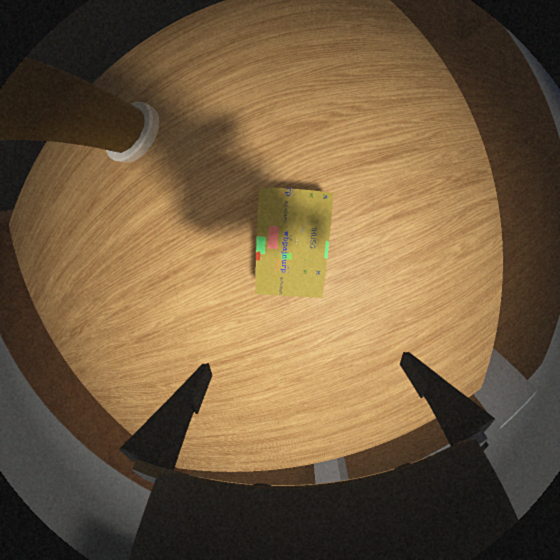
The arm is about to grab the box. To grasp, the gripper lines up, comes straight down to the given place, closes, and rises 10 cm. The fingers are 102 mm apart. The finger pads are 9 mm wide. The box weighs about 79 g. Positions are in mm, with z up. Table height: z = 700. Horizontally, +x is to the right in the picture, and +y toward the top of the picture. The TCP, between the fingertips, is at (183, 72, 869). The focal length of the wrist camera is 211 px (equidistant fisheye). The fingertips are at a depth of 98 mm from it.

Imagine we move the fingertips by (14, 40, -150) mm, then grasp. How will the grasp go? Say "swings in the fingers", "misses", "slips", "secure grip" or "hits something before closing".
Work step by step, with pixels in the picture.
Open fingertips: (262, 243) and (353, 241)
Their height above the table: 18 mm
Way in: a finger hits the box at (259, 251).
Answer: hits something before closing

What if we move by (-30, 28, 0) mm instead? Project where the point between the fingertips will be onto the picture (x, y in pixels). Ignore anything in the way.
(245, 321)

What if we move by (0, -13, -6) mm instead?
(307, 378)

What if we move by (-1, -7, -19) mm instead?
(303, 355)

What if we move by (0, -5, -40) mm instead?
(303, 334)

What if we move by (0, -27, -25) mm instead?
(303, 373)

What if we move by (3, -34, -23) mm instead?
(307, 382)

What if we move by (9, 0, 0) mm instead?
(327, 368)

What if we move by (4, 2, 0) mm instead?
(319, 366)
